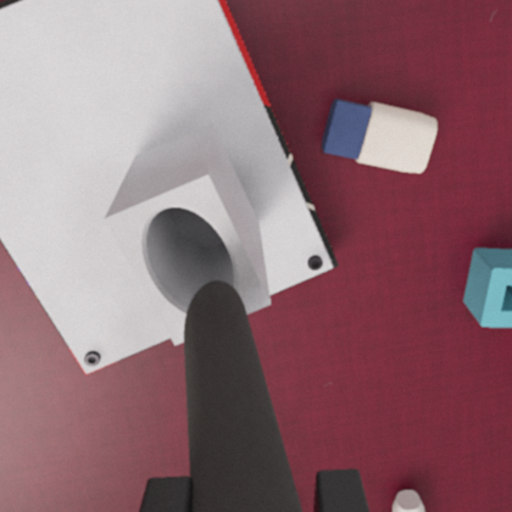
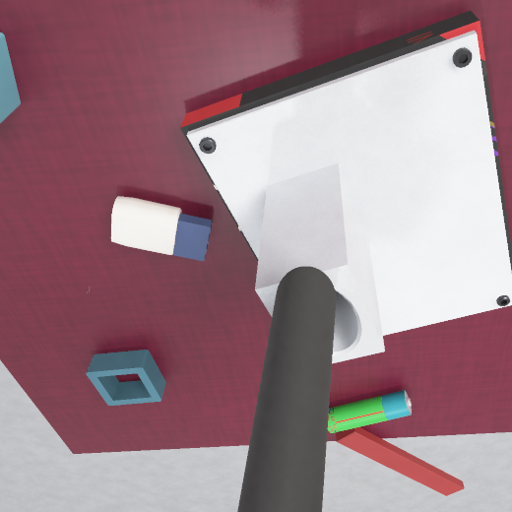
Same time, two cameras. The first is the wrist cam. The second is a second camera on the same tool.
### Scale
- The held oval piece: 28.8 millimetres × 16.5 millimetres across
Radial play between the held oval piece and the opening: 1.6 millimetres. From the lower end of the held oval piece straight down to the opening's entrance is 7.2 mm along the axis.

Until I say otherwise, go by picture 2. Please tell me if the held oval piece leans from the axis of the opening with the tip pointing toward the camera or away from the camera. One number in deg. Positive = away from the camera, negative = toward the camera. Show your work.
Tip at (305, 301)
30 mm back along its center line: (293, 403)
If it were straight, that would be at (305, 397)
The difference has a component of 7.1 px away from the camera
At about 2.5 px/mm, that's 7.1 / 2.5 = 2.8 mm
Its tail end leans asin(2.8 / 30) = 5° that way, so its tip points toward the camera
Answer: -5
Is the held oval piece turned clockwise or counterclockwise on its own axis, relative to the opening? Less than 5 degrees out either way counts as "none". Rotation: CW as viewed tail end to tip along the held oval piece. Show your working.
Across its tip, its midline runs from (276, 298) to (335, 304)
Matched to the opening, that would run from (278, 305) to (334, 296)
So it's rolled about 24° clockwise
Answer: Clockwise
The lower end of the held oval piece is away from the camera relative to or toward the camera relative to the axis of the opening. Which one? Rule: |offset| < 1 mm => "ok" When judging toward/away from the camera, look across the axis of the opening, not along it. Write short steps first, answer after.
Picture 2: tip at (305, 301), opening at (323, 322)
Picture 1: tip at (216, 333), opening at (191, 263)
Let g be the gap along the axis, d the offset away from picture 2's camera, and s the offset to the right in picture 2
s ≈ -5.1 mm
In picture 2 it looks -5.8 mm out along the axis: 0.75 g + 0.66 d + 0.01 s = -5.8
In picture 1 it looks 17.0 mm out along the axis: 0.45 g - 0.87 d + 0.18 s = 17.0
Solving: g = 7.2 mm, d = -16.9 mm
Answer: Toward
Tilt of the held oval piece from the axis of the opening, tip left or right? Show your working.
Tip at (305, 301)
30 mm back along its center line: (293, 403)
If it were straight, that would be at (305, 397)
The difference has a component of 12.4 px left
At about 4.38 px/mm, that's 12.4 / 4.38 = 2.8 mm
Its tail end leans asin(2.8 / 30) = 5° that way, so its tip points right
Answer: Right
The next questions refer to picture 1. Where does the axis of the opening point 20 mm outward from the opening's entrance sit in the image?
(186, 304)
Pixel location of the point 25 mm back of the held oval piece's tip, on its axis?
(225, 388)
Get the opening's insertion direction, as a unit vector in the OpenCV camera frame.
[-0.14, -0.28, 0.95]
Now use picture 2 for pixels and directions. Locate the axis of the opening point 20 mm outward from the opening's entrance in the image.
(325, 377)
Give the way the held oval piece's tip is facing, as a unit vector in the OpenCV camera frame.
[0.08, -0.71, 0.70]
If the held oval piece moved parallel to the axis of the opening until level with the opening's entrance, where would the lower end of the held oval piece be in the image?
(305, 283)
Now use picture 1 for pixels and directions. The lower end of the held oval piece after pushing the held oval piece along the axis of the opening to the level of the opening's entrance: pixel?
(216, 318)
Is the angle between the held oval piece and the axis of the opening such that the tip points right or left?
Left
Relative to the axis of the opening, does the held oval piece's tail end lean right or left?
Right
